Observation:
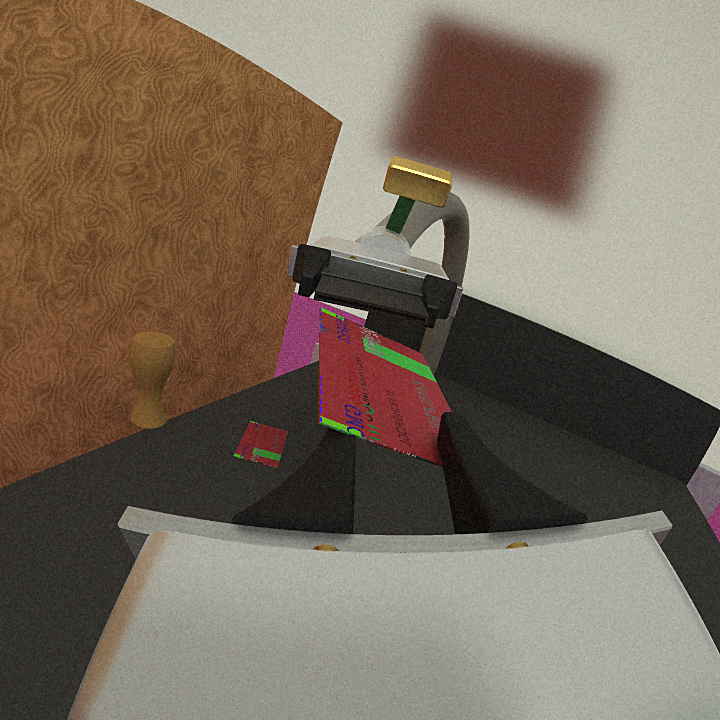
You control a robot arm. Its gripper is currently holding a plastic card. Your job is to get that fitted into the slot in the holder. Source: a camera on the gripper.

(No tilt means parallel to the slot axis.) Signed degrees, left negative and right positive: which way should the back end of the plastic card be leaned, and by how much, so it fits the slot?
-6°

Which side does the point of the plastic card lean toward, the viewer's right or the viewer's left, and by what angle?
The viewer's left, 6°

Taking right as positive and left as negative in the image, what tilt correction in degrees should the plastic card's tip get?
6°

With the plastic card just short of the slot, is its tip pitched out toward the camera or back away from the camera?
Out toward the camera

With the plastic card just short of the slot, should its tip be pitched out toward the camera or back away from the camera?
Back away from the camera

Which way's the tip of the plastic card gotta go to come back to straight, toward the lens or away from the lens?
Away

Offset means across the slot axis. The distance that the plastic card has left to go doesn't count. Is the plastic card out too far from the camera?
Yes

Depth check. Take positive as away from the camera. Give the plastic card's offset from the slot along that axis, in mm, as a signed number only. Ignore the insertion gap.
+7

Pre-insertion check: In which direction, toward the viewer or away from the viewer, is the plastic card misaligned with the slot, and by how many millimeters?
Away from the viewer, 7 mm

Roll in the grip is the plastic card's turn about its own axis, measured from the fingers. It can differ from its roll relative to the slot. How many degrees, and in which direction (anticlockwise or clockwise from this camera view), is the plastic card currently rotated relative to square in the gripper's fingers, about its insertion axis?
25°, clockwise

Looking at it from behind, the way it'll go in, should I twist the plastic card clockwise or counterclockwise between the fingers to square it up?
counterclockwise

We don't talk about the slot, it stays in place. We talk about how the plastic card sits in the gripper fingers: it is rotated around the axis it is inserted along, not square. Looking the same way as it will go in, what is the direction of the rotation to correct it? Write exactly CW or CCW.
CCW

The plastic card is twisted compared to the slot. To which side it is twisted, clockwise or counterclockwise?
Clockwise

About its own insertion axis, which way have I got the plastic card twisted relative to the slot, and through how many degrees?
Clockwise, through 15 degrees.
